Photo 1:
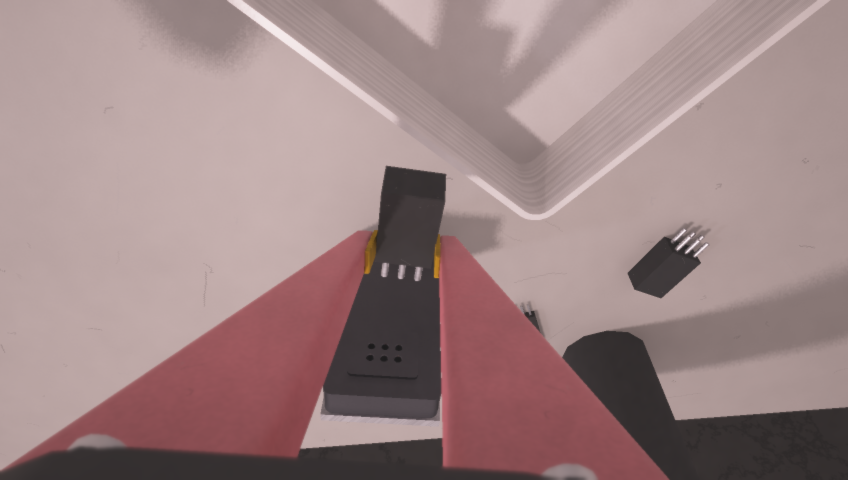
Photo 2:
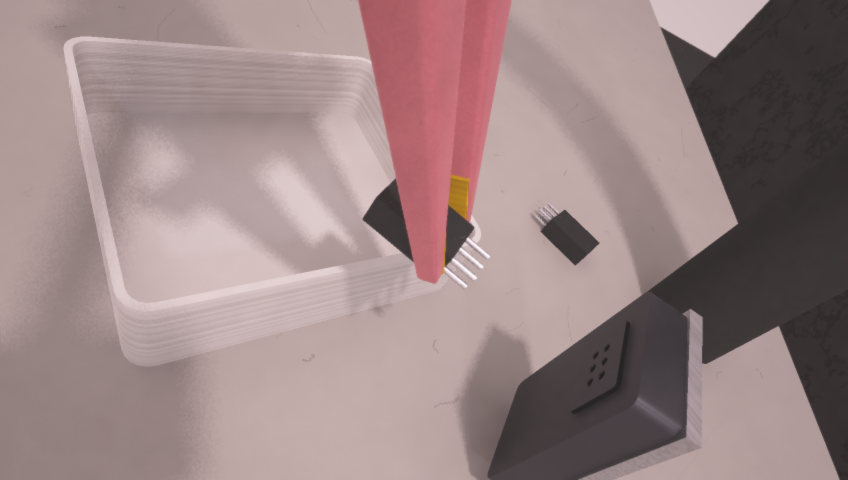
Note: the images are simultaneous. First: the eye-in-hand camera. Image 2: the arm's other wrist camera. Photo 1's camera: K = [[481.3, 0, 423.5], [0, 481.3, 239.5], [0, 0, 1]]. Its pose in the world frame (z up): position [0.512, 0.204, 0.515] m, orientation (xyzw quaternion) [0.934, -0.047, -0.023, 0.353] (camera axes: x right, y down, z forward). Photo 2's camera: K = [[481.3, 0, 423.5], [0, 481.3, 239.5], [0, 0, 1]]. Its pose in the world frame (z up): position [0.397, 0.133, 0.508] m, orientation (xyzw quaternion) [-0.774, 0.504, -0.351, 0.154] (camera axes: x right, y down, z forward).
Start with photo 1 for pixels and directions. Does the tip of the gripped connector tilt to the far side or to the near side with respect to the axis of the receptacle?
Far side
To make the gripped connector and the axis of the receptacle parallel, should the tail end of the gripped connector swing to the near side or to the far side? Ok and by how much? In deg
Far side, 5°
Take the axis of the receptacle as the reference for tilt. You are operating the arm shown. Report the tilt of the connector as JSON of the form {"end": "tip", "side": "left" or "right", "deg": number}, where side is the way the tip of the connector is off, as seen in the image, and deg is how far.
{"end": "tip", "side": "left", "deg": 2}
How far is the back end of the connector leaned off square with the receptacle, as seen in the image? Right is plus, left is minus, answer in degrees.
2°
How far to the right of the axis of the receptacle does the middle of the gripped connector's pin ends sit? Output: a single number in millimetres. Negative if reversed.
4
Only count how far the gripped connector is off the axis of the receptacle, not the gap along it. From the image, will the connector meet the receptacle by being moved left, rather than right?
Yes
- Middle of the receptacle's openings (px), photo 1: (384,352)
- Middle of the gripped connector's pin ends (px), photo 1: (401,270)
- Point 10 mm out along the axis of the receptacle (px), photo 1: (385,335)
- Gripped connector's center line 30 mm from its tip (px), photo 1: (412,198)
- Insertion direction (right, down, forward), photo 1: [-0.09, 0.75, 0.66]
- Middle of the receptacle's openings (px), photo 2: (598,364)
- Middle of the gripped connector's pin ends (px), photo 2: (477,272)
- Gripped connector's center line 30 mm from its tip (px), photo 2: (398,206)
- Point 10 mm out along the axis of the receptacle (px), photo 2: (568,344)
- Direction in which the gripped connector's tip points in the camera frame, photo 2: [0.77, 0.64, 0.01]
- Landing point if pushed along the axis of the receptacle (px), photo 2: (599,355)
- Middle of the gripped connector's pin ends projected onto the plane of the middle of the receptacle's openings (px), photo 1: (394,351)
